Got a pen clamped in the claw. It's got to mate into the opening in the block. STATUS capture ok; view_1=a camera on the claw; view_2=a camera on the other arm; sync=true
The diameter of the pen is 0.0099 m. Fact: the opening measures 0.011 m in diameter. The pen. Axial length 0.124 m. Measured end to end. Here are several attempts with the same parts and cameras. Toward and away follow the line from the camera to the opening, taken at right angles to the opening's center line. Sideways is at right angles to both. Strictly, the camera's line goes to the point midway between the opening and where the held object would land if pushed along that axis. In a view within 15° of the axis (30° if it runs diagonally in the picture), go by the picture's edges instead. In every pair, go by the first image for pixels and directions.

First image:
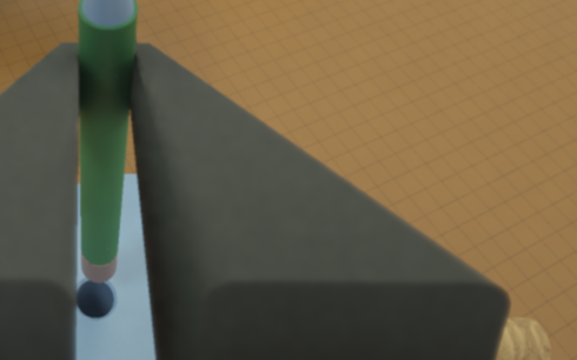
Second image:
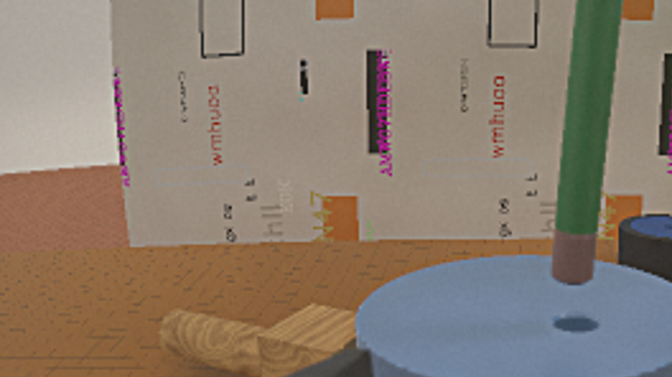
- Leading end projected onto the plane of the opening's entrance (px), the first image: [95, 283]

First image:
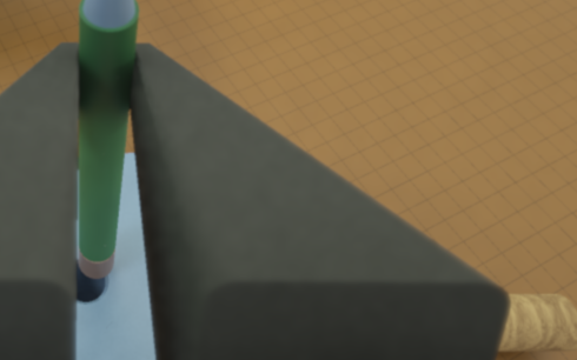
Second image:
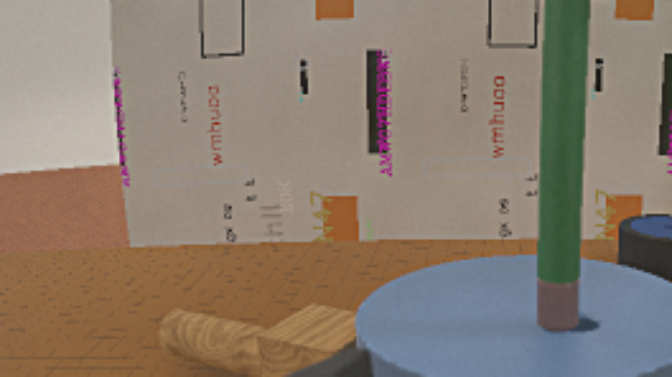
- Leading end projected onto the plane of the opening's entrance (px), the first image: [96, 262]

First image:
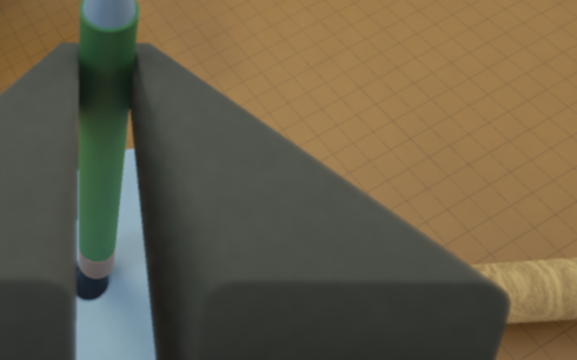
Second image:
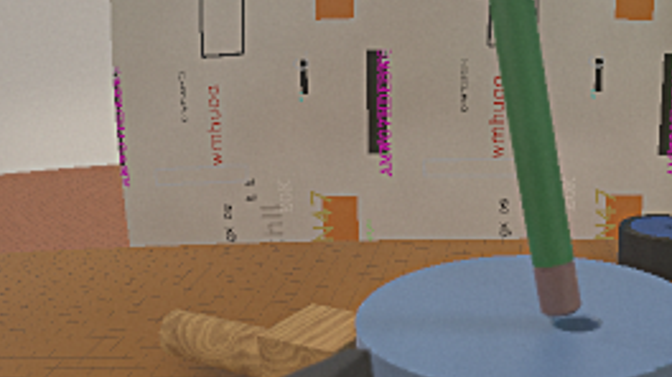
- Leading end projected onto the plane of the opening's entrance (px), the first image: [98, 267]

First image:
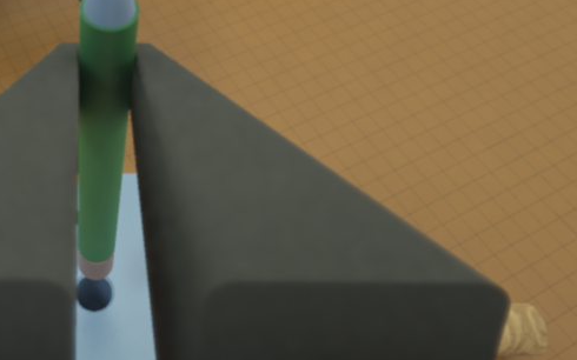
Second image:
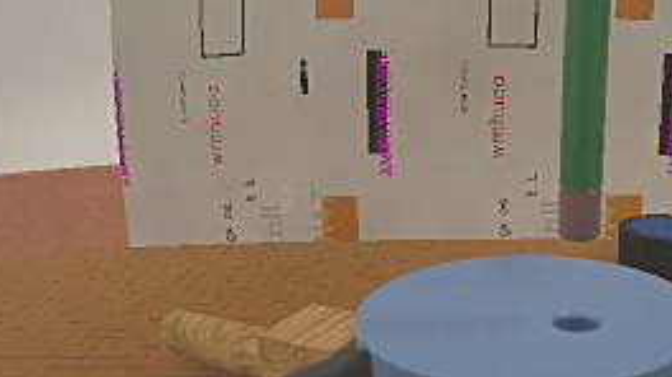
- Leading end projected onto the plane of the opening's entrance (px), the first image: [94, 291]

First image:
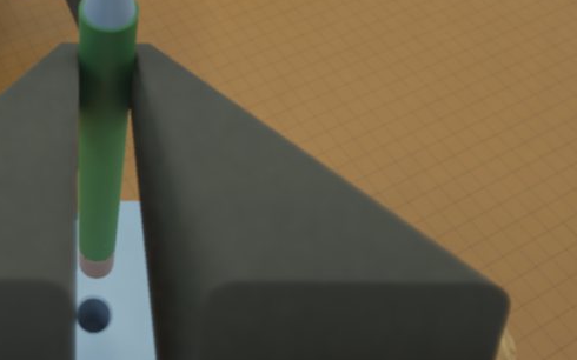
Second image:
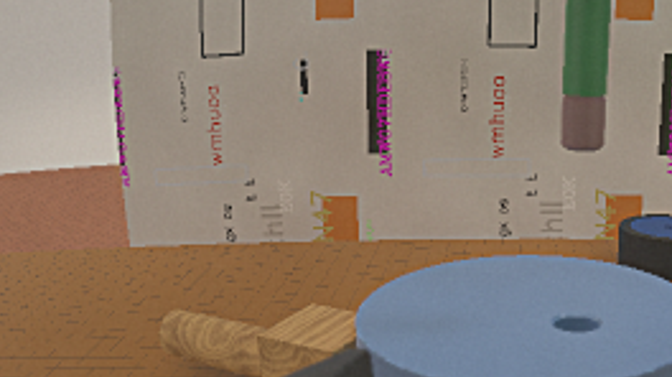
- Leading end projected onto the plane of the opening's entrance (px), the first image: [93, 314]

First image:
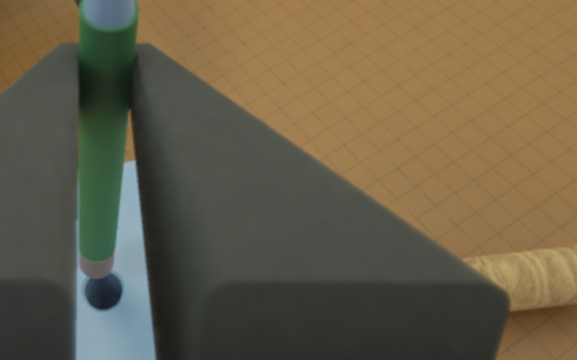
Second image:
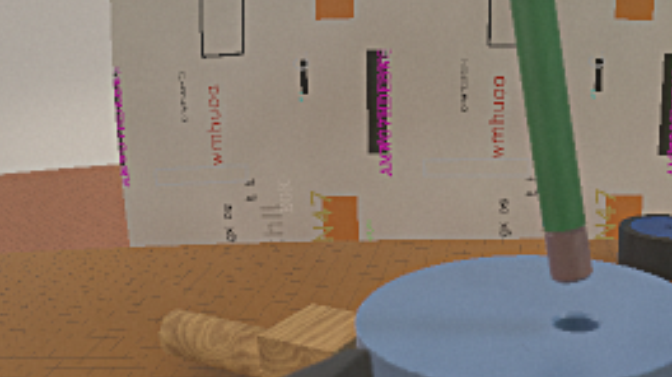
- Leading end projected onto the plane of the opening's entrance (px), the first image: [102, 278]
